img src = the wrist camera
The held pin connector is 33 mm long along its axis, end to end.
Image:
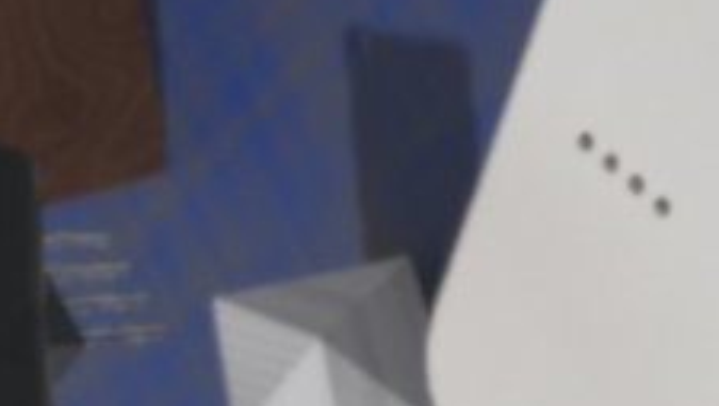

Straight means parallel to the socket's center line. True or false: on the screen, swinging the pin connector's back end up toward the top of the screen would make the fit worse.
True

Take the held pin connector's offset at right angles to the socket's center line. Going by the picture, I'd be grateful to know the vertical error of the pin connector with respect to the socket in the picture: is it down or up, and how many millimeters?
Up, 2.7 mm

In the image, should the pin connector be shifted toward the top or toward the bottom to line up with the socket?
Toward the bottom

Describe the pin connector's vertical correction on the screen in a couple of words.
Move it down

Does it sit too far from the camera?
Yes.

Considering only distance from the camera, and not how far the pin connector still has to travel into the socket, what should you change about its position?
Move it closer to the camera

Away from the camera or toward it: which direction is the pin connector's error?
Away from the camera.

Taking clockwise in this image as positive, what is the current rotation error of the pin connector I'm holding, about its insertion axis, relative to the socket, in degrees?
+12°

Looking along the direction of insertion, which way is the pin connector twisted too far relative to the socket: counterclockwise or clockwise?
clockwise

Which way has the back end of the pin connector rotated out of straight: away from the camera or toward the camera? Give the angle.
Toward the camera, 10°

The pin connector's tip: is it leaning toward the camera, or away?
away
